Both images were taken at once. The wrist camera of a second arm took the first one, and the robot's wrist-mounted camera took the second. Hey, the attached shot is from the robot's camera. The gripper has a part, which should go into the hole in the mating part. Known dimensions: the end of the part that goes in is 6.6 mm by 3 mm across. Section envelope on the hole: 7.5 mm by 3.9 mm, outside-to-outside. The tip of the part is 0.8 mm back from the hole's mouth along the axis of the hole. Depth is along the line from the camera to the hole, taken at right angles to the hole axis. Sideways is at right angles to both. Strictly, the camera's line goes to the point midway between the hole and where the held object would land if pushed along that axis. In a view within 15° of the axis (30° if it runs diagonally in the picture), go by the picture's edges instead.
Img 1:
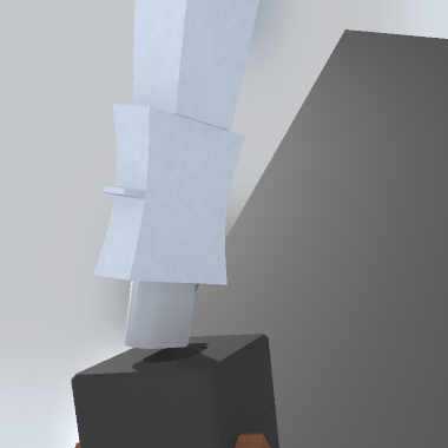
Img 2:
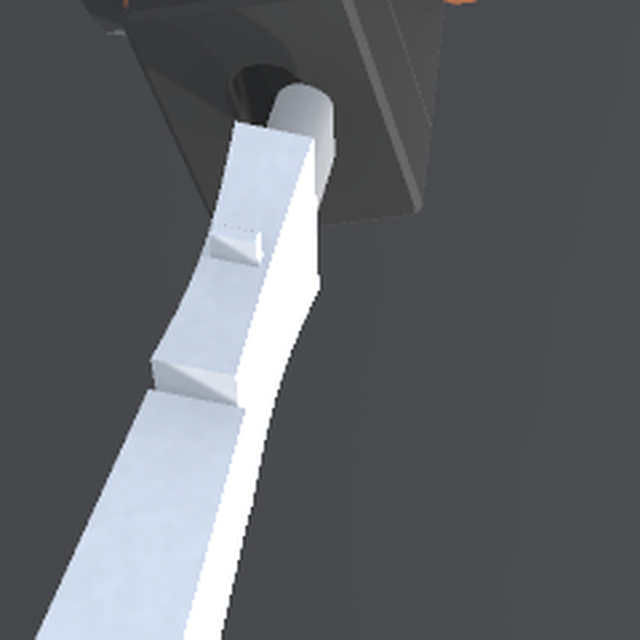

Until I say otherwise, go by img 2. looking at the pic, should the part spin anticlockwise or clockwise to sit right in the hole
anticlockwise
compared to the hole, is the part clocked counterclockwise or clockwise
clockwise
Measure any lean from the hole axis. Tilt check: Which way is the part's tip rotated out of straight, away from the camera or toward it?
The tip is rotated 11° toward the camera.
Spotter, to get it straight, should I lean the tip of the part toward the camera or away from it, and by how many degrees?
Away from the camera, 11°
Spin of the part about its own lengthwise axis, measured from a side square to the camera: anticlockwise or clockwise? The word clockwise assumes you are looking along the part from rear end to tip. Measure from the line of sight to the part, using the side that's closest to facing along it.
anticlockwise
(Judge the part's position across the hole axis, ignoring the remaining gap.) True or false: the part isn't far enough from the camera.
True
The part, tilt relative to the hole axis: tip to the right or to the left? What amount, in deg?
6° right
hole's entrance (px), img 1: [178, 352]
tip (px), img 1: [156, 345]
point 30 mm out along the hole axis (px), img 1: [138, 11]
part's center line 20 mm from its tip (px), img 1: [183, 126]
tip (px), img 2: [307, 124]
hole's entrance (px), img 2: [278, 123]
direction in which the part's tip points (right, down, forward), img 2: [0.12, -0.84, 0.53]
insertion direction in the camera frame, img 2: [-0.04, -0.75, 0.66]
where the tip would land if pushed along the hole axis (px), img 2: [308, 115]
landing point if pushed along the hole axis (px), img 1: [157, 353]
